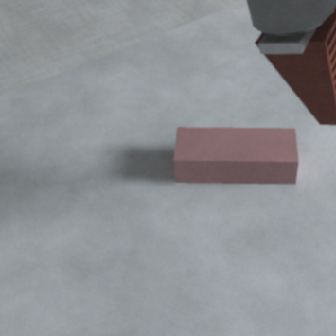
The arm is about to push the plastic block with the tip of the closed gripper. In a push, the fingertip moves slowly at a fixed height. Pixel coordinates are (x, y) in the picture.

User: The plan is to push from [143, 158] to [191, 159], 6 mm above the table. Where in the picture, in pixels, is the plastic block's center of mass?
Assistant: [235, 155]

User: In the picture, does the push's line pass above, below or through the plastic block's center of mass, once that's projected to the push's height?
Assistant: Through it

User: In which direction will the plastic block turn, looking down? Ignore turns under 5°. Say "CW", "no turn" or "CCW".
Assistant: no turn
